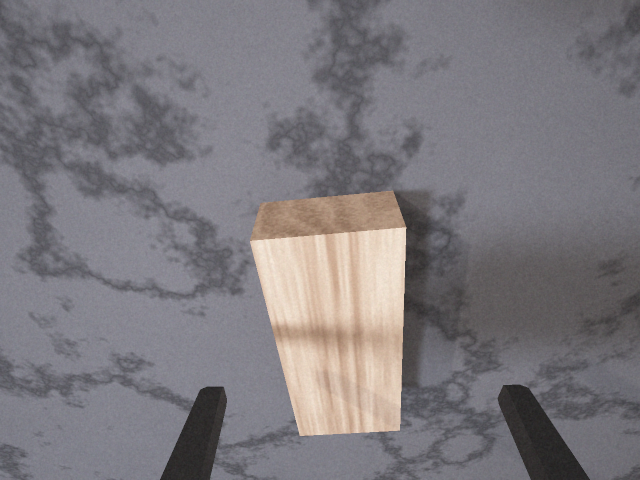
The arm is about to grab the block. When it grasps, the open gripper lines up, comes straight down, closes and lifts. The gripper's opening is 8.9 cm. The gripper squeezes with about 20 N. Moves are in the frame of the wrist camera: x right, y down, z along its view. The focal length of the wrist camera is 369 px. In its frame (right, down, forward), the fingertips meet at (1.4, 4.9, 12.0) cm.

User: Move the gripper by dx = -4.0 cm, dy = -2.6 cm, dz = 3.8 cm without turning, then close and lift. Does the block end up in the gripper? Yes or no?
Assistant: No

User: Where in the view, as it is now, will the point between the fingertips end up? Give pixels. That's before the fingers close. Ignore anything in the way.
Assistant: (257, 295)

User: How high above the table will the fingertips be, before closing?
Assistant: 0.6 cm
